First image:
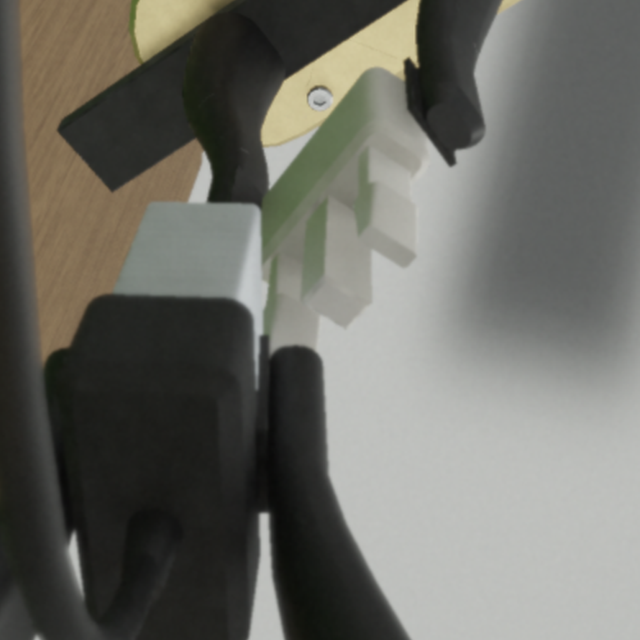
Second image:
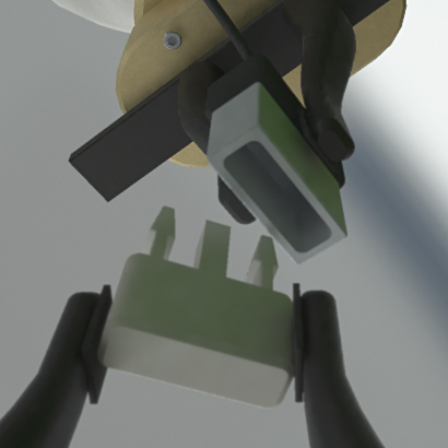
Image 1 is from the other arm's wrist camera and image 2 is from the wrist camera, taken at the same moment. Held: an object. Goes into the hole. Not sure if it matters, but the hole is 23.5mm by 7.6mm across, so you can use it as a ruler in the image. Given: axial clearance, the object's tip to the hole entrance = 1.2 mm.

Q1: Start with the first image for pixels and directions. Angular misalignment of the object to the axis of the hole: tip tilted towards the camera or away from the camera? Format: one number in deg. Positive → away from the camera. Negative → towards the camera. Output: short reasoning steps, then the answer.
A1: Tip at (336, 305)
30 mm back along its center line: (340, 168)
If it were straight, that would be at (345, 178)
The difference has a component of 9.2 px towards the camera
At about 7.16 px/mm, that's 9.2 / 7.16 = 1.3 mm
Its back end leans asin(1.3 / 30) = 2° that way, so its tip points away from the camera
So: 2

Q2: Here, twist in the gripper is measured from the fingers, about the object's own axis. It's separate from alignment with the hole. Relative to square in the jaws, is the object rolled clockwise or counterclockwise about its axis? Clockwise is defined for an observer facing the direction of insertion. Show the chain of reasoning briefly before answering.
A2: Across its tip, its midline runs from (311, 290) to (359, 319)
Square in the fingers, that would run from (319, 285) to (352, 325)
So it's rolled about 19° clockwise
So: Clockwise

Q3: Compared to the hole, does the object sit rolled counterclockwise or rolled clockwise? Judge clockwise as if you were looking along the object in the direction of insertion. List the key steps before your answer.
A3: Across its tip, its midline runs from (311, 290) to (359, 319)
Matched to the hole, that would run from (306, 304) to (365, 305)
So it's rolled about 35° counterclockwise
So: Counterclockwise

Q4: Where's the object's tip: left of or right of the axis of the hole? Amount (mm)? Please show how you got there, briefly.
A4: Tip at (336, 305), hole at (209, 317)
Gap along the axis ≈ 1.2 mm
Pushed straight in, it lands at (335, 311)
Its miss has a component of 123.6 px right
Scale that way ≈ 9.73 px/mm
Offset = 123.6 / 9.73 = 12.7 mm
So: 12.7 mm right

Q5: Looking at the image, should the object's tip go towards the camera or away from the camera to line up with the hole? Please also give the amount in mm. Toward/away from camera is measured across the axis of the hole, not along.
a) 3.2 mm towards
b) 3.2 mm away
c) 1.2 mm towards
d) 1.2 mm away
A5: b

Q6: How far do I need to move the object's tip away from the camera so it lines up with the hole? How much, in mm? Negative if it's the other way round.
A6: 3.2

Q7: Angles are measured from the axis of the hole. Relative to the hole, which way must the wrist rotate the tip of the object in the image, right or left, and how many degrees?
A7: Left, 2 degrees

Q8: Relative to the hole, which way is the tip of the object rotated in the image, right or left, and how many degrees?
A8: Right, 2 degrees
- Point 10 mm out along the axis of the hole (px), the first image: (221, 268)
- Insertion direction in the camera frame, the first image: [-0.07, 0.46, -0.88]
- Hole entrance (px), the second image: (279, 199)
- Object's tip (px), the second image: (213, 236)
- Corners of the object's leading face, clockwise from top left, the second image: (163, 205), (273, 237), (262, 265), (153, 234)
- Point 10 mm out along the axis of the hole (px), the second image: (280, 231)
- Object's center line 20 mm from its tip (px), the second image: (204, 303)
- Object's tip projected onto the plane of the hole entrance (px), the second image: (214, 232)

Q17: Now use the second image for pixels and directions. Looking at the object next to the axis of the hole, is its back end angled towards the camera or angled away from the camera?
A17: Towards

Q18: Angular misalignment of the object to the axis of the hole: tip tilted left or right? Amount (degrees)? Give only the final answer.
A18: 1° right
